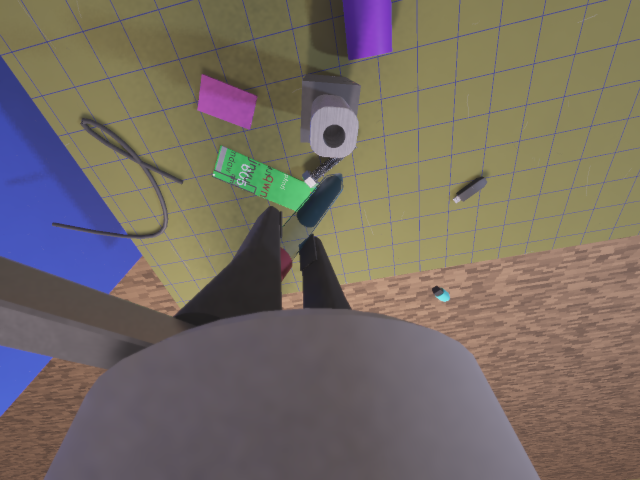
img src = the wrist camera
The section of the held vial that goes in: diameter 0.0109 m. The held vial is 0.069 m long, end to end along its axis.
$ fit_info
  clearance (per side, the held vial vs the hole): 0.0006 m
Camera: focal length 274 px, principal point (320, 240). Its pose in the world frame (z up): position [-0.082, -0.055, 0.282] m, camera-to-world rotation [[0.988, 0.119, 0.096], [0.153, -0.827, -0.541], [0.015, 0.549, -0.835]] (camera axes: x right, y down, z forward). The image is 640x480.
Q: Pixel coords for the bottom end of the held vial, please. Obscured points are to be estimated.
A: (340, 175)
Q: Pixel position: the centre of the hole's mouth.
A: (334, 136)
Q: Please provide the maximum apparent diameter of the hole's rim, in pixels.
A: 24
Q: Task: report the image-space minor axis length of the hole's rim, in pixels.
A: 22
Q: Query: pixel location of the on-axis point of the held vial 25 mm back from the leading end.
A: (319, 201)
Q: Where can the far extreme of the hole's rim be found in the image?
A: (336, 147)
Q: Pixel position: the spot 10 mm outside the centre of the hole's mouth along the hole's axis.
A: (335, 141)
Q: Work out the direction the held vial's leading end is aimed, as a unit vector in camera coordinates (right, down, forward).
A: [0.41, -0.62, 0.67]
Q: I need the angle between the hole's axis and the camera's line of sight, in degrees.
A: 13
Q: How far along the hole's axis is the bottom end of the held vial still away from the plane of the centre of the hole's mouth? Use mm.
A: Unclear from nearly end-on: probably 15 to 31 mm. A side view would settle it.
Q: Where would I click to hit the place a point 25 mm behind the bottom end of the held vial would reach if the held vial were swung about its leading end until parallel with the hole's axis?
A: (344, 196)
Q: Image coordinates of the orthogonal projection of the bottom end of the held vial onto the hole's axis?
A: (336, 146)
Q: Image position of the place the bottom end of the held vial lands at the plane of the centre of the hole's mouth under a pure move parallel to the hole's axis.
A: (337, 163)
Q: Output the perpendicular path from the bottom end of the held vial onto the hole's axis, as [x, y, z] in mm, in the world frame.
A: [-4.4, 13.9, 0.0]
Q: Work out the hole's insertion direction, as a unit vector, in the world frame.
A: [0.00, 0.00, -1.00]
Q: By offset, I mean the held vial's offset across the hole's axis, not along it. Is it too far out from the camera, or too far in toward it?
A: Too far out from the camera, 14.4 mm.
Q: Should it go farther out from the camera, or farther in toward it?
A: Farther in toward the camera, 14.4 mm.
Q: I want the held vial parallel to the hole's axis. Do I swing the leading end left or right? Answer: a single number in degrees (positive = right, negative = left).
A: -27
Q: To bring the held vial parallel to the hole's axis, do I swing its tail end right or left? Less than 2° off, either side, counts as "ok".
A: Right
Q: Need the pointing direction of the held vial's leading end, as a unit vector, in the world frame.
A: [0.40, 0.21, -0.89]
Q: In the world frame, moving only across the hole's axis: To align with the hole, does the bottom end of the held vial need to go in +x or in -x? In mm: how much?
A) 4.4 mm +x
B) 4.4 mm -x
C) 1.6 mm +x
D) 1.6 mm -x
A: B
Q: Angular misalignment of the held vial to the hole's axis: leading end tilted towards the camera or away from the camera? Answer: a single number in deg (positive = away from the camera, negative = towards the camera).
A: -2
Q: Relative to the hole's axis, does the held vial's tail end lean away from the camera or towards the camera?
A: Away
